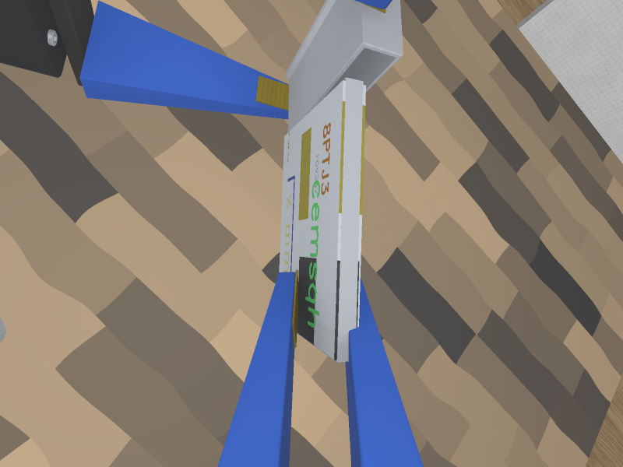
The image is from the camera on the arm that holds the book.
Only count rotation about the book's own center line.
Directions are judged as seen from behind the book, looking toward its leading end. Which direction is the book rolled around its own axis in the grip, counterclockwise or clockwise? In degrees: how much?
clockwise, 23°

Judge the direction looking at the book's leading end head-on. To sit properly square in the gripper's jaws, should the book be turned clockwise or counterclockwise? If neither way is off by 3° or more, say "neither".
clockwise

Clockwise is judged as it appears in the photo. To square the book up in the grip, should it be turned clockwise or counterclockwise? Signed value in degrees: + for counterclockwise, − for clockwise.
23
